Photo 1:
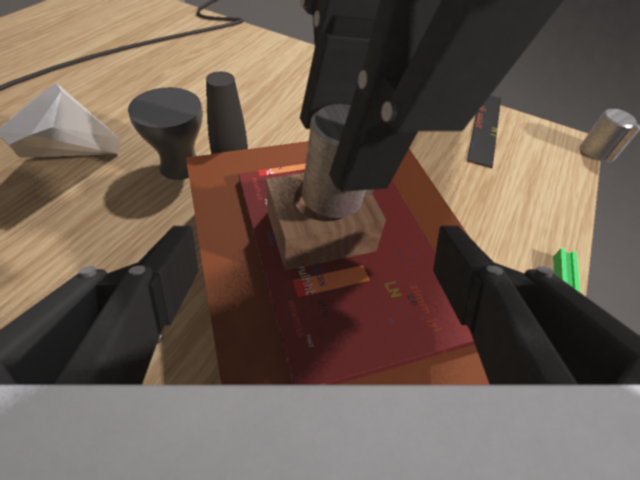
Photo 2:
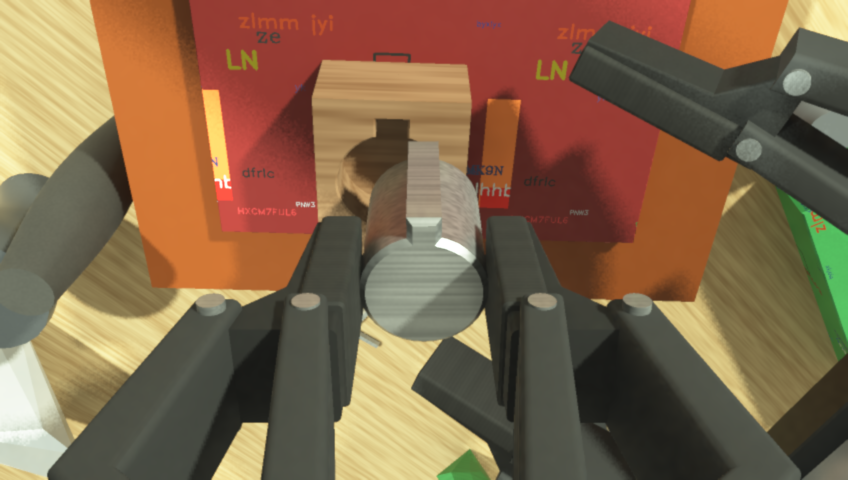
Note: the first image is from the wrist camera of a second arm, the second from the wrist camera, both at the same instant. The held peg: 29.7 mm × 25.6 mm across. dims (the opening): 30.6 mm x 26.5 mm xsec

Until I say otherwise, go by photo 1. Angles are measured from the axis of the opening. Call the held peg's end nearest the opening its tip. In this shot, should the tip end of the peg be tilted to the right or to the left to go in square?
It should be tilted to the right.

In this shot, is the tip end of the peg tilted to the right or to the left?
It's tilted to the left.

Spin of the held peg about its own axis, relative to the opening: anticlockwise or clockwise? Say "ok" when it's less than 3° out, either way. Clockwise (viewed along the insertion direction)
ok

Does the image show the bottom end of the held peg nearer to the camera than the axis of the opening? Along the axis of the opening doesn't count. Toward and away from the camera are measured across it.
Yes

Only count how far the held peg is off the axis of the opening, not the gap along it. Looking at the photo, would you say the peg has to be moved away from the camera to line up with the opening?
Yes
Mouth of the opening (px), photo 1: (324, 198)
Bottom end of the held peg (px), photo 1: (331, 197)
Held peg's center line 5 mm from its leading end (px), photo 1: (333, 188)
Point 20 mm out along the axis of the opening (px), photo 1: (328, 164)
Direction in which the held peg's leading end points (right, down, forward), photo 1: [-0.12, 0.64, 0.76]
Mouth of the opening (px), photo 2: (390, 184)
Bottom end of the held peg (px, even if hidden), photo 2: (423, 204)
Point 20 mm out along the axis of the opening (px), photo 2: (387, 230)
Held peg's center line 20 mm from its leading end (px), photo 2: (423, 250)
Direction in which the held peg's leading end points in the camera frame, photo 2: [0.00, -0.53, 0.85]
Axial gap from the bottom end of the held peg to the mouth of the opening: 9 mm
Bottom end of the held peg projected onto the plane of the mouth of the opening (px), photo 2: (423, 185)
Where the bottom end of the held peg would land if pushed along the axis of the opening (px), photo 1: (329, 211)

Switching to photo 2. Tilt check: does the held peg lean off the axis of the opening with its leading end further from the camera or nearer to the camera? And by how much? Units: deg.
3° further

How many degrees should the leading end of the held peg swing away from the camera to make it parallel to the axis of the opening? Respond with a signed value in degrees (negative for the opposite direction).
-3
